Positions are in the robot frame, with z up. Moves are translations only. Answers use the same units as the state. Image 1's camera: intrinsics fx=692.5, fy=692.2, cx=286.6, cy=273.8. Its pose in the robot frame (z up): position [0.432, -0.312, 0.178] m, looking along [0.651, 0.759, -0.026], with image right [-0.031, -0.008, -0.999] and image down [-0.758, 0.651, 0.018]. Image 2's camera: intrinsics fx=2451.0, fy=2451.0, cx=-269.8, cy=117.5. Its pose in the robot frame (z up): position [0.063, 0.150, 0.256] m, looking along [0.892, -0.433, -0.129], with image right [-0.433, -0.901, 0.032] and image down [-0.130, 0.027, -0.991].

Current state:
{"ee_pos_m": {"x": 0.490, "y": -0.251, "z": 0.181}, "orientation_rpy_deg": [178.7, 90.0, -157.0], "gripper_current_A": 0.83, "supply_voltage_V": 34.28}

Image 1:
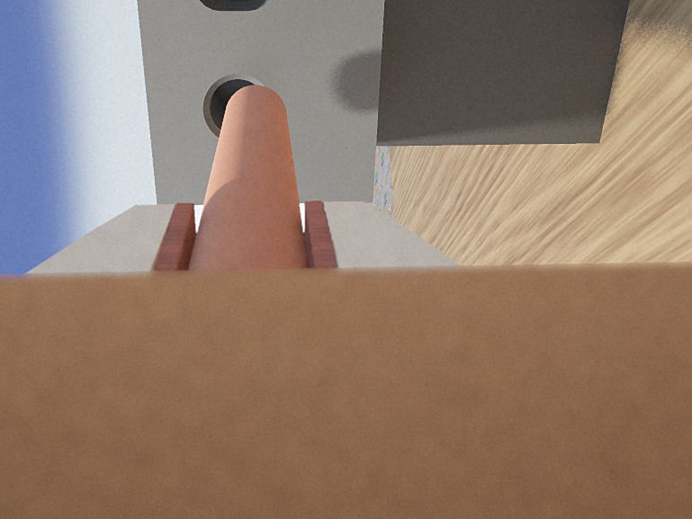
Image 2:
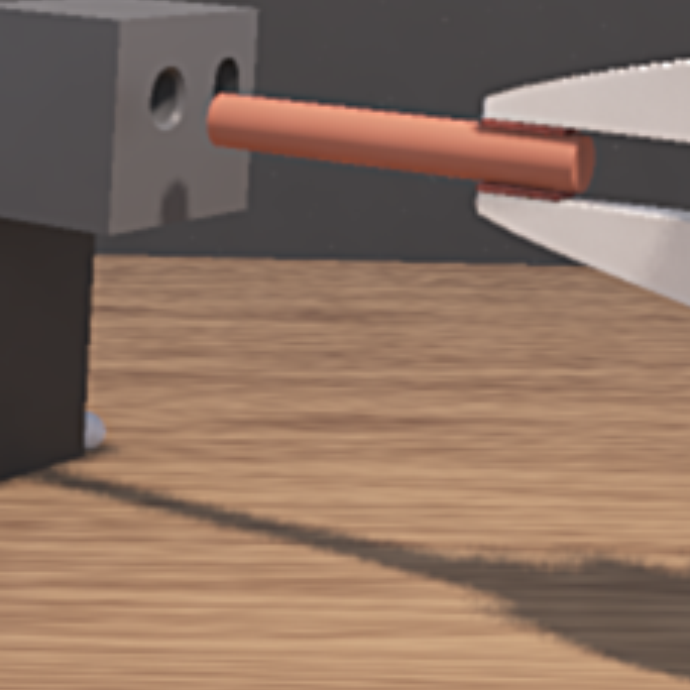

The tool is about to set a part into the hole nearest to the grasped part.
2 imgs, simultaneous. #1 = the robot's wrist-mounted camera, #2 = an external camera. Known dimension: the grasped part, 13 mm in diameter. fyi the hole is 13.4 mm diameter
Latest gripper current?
0.83 A
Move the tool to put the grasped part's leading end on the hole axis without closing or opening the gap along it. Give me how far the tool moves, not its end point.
{"x": -0.001, "y": 0.002, "z": 0.004}
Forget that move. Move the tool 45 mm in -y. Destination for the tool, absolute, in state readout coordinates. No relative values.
{"x": 0.490, "y": -0.296, "z": 0.181}
